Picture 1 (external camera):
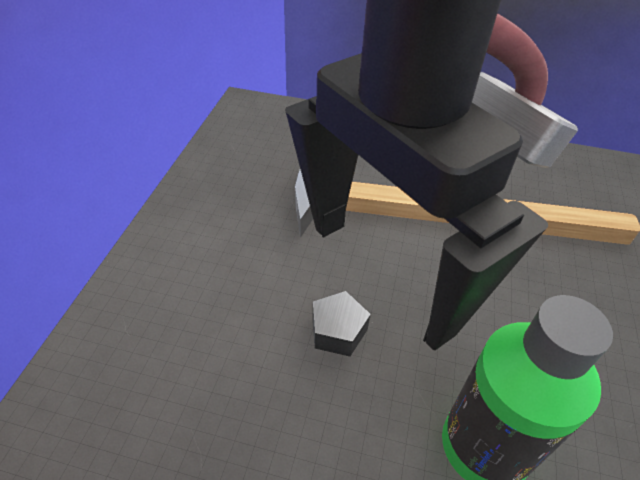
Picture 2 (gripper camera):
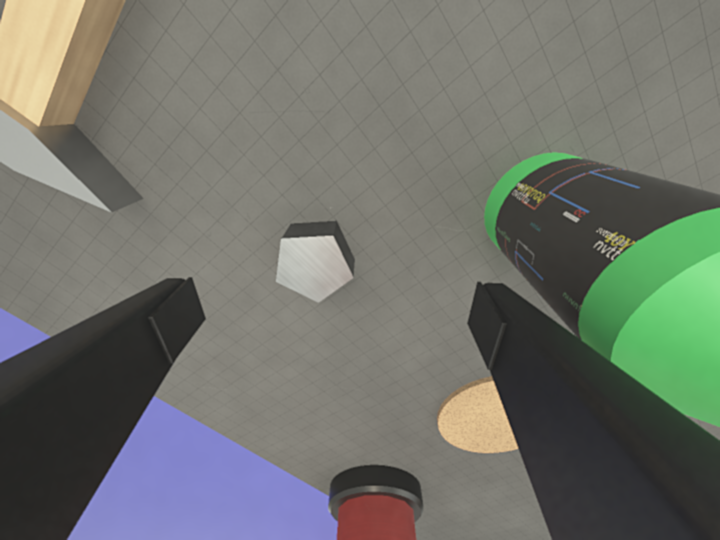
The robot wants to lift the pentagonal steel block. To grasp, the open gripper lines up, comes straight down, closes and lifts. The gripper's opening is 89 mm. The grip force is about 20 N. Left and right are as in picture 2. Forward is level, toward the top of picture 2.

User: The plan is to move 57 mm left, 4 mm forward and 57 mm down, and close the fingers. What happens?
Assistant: A finger hits the pentagonal steel block on the way in.

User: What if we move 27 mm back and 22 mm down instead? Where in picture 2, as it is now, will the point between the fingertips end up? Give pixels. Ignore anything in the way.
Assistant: (342, 321)
